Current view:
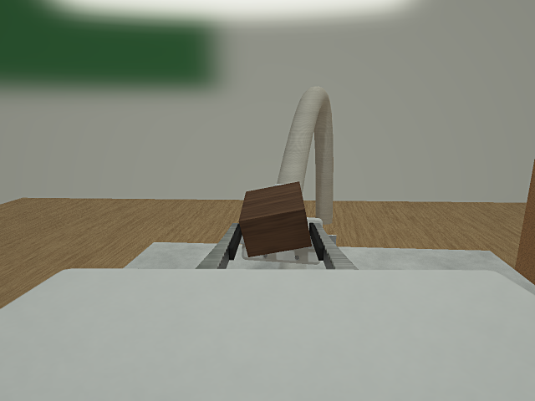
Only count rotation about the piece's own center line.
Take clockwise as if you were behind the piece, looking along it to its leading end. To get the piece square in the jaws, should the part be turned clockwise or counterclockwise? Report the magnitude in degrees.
11° clockwise
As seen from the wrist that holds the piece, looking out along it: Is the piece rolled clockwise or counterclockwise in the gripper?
Counterclockwise
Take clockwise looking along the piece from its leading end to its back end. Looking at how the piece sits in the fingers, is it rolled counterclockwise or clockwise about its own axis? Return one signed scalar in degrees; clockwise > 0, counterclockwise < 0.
11
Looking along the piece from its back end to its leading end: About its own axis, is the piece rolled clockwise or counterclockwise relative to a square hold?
Counterclockwise
